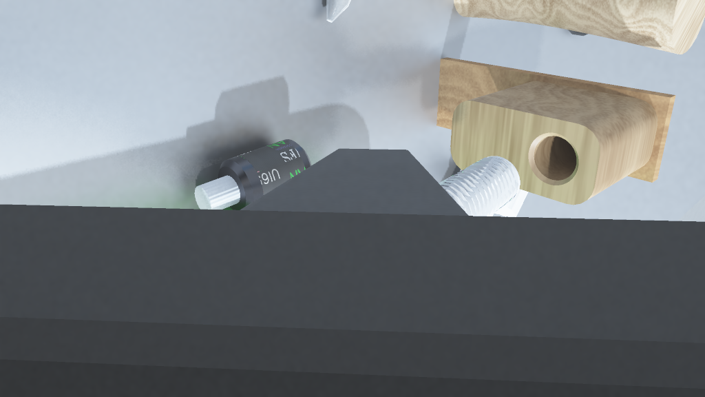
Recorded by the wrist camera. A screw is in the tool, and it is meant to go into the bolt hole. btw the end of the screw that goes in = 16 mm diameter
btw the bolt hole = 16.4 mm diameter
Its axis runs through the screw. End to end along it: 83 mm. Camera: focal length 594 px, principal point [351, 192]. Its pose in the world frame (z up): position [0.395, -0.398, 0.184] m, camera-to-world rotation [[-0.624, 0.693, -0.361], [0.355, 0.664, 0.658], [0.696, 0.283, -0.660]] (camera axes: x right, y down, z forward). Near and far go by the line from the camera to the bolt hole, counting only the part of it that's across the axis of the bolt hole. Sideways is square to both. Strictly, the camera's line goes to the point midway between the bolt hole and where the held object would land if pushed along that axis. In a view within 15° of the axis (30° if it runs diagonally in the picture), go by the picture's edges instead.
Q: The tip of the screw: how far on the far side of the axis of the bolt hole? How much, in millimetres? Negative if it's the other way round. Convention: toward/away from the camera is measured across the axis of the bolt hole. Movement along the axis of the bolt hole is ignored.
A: -3
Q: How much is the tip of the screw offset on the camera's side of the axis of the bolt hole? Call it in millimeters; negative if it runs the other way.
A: +3
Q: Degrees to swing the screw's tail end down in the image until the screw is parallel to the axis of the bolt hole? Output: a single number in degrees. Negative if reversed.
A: -4
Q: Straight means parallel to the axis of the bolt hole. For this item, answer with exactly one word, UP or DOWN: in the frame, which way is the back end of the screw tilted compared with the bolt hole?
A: DOWN
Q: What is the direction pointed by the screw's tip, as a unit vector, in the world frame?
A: [-0.84, 0.52, -0.15]
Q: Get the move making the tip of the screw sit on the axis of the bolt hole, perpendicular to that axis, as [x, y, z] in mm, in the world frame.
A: [1.6, 2.8, -1.3]
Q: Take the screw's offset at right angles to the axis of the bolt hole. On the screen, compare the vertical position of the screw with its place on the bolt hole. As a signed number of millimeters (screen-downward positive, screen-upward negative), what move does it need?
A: +2 mm
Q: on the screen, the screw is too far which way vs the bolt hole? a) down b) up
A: b
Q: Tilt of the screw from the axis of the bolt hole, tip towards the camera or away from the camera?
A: away
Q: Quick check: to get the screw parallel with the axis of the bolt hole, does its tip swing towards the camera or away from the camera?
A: towards
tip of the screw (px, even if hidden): [497, 179]
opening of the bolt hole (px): [552, 159]
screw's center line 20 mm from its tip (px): [467, 198]
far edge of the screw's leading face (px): [478, 188]
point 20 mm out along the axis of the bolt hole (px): [522, 173]
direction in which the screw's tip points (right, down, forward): [0.61, -0.28, 0.74]
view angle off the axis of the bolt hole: 32°
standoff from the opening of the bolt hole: 38 mm
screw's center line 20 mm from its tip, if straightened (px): [458, 197]
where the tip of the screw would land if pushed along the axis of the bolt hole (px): [557, 151]
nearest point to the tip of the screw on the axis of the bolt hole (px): [492, 187]
